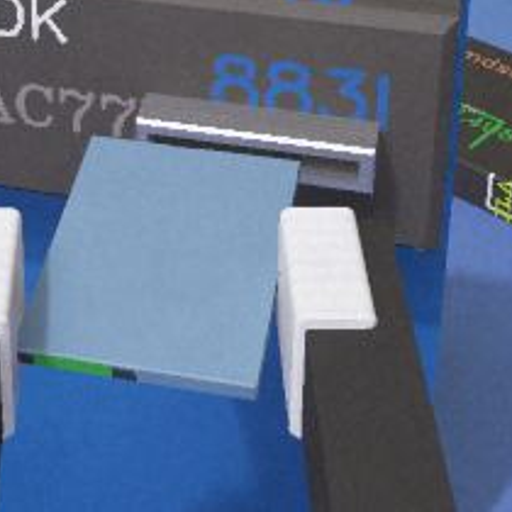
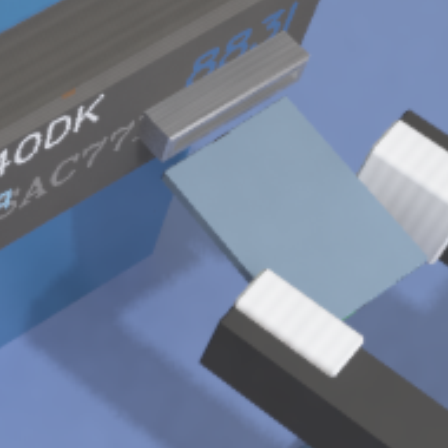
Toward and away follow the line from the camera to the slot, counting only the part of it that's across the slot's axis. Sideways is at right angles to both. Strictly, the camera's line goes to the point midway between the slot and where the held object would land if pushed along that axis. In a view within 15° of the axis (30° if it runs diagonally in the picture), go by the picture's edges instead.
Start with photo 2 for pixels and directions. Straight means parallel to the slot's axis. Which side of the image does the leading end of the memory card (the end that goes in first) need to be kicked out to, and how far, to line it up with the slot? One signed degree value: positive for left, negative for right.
3°

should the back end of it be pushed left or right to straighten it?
right

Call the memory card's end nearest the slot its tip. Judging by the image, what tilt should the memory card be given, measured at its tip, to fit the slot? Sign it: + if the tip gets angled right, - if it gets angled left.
-3°

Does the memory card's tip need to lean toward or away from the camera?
It needs to lean away from the camera.

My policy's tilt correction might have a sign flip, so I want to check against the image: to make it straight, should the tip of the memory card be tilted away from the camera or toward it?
The tip should be tilted away from the camera.

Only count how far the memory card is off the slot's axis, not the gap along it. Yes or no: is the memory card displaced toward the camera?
Yes

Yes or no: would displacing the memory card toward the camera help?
No

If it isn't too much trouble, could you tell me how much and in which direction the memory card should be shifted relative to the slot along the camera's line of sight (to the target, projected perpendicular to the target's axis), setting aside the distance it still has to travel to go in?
4.7 mm away from the camera

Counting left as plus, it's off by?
4.1 mm

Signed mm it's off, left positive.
4.1 mm

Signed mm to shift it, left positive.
-4.1 mm
